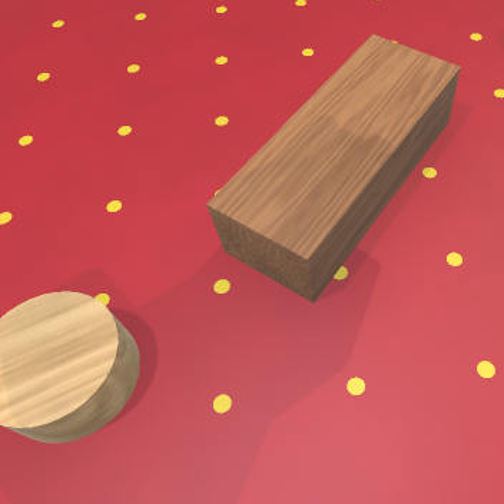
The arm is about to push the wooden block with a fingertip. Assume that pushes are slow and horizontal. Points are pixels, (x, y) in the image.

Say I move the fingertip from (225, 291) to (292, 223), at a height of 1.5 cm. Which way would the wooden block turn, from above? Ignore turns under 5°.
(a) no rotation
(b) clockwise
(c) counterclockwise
a
